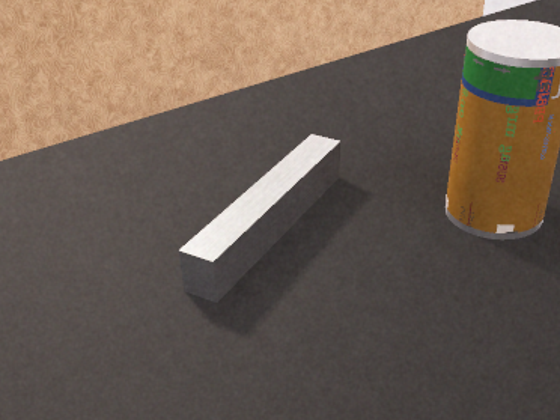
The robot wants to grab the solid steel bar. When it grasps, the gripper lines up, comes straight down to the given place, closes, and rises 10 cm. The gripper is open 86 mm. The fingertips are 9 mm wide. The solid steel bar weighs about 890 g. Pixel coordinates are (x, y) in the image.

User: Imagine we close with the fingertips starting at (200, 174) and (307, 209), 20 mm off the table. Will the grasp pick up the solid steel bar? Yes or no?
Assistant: Yes
